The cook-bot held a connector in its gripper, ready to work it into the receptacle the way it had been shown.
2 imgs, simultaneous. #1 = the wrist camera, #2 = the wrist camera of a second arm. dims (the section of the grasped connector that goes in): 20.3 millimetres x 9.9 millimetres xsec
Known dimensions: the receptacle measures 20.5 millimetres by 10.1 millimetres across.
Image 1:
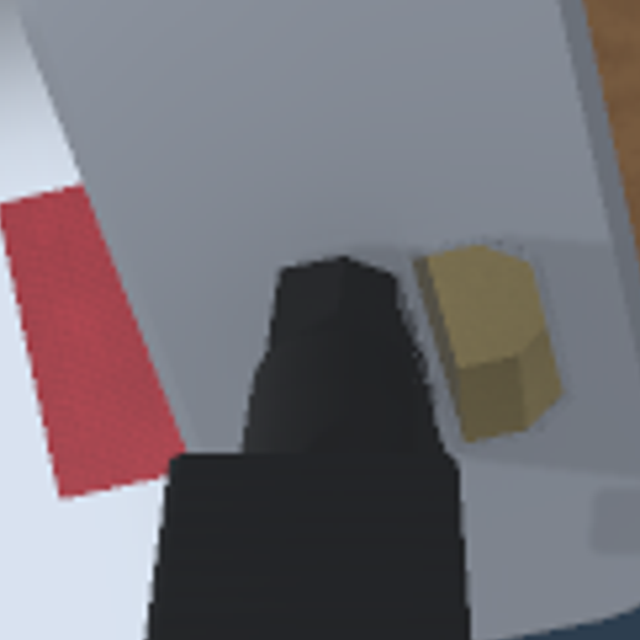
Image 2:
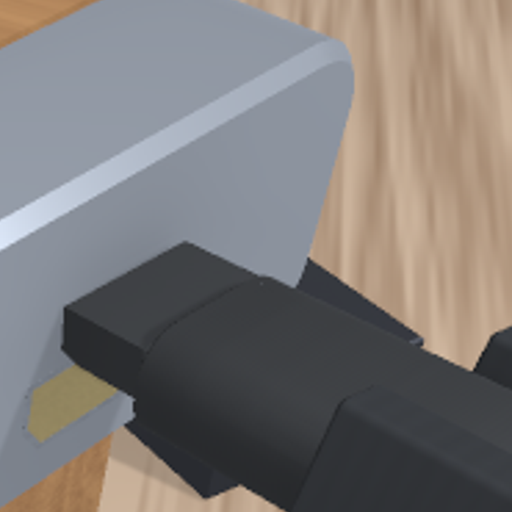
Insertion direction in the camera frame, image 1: [0.00, -0.54, 0.84]

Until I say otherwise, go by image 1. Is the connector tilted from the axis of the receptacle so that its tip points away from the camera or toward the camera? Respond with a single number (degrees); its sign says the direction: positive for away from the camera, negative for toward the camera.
-4

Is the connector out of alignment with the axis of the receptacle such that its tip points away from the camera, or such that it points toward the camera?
Toward
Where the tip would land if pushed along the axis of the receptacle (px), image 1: (364, 340)
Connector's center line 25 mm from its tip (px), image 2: (293, 398)

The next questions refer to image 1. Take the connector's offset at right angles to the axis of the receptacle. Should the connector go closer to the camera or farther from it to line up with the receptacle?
Farther

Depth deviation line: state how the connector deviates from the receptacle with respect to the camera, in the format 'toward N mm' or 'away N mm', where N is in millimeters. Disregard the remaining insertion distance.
toward 1.0 mm
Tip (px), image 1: (364, 347)
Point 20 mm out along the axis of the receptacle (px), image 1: (508, 478)
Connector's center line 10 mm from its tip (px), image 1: (358, 419)
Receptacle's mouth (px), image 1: (492, 342)
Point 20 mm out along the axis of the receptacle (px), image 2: (215, 466)
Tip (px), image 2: (121, 307)
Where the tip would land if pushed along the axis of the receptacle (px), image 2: (113, 303)
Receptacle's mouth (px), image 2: (84, 386)

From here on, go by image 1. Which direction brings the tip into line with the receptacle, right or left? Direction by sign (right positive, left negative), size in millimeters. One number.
11.5

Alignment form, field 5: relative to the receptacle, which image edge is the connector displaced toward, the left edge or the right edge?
Left edge
